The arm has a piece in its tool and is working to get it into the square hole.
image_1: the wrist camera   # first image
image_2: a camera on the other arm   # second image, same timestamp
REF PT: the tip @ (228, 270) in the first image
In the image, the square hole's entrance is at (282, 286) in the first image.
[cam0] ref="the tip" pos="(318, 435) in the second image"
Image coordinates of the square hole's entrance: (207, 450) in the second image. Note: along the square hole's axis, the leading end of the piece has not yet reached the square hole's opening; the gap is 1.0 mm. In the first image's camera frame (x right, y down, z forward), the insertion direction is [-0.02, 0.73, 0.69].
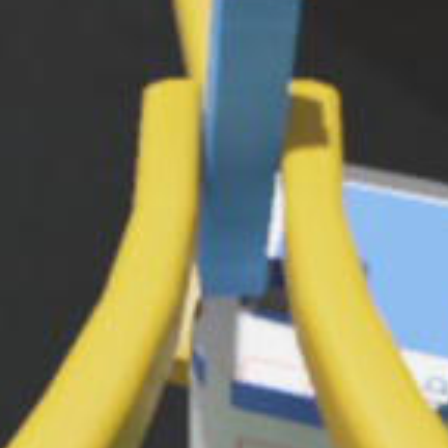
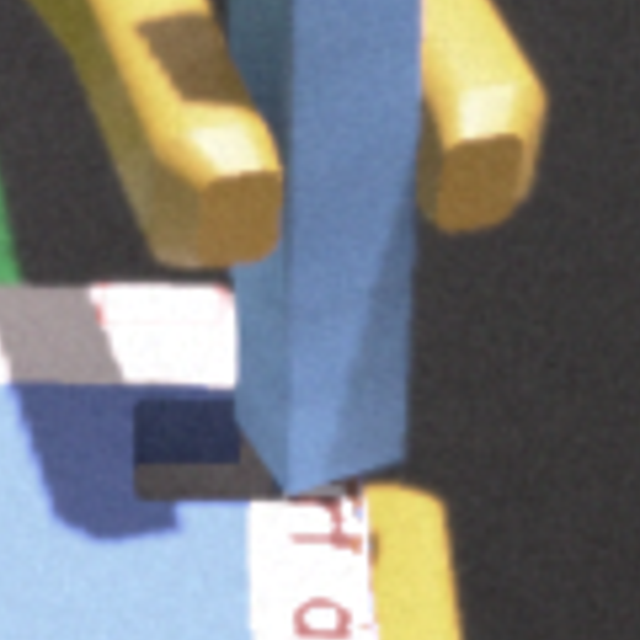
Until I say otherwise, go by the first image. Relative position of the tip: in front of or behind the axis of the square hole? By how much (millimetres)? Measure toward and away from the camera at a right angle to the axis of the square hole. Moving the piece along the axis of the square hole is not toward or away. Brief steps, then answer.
The first image: tip at (228, 270), square hole at (282, 286)
The second image: tip at (318, 435), square hole at (207, 450)
Let g be the gap along the axis, d the offset away from the first image's camera, and s the offset to the right in the first image
s ≈ -5.9 mm
In the first image it looks 1.5 mm out along the axis: 0.65 g + 0.76 d + 0.02 s = 1.5
In the second image it looks 1.2 mm out along the axis: 0.71 g - 0.67 d - 0.21 s = 1.2
Solving: g = 1.1 mm, d = 1.2 mm
Final answer: Behind, 1.2 mm
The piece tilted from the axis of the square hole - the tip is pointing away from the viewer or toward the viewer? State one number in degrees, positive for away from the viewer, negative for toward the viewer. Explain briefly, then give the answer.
If it were straight, the piece would be seen about 41° from end-on
It's seen about 39° from end-on
Its back end leans 41 - 39 = 2° toward the viewer, so its tip points away from the viewer
Final answer: 2
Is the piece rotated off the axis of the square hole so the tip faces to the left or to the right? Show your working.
Tip at (228, 270)
30 mm back along its center line: (247, 72)
If it were straight, that would be at (230, 61)
The difference has a component of 17.7 px to the right
At about 10.6 px/mm, that's 17.7 / 10.6 = 1.7 mm
Its back end leans asin(1.7 / 30) = 3° that way, so its tip points to the left
Final answer: Left
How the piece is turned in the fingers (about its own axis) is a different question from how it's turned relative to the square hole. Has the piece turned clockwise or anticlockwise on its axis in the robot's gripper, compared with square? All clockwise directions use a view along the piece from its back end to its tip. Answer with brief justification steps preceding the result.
Across its tip, its midline runs from (196, 272) to (260, 268)
Square in the fingers, that would run from (196, 269) to (261, 272)
So it's rolled about 7° anticlockwise
Final answer: Anticlockwise
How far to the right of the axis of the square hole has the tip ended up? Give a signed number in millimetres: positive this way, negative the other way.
-5.9
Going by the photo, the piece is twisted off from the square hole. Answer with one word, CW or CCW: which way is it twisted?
CCW
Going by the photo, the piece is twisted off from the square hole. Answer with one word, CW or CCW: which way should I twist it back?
CW
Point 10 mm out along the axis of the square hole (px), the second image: (215, 312)
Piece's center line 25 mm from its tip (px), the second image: (324, 47)
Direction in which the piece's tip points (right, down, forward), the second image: [0.03, 0.69, 0.72]
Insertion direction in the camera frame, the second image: [-0.03, 0.67, 0.74]
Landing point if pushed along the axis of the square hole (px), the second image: (317, 449)
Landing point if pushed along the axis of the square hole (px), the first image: (228, 276)
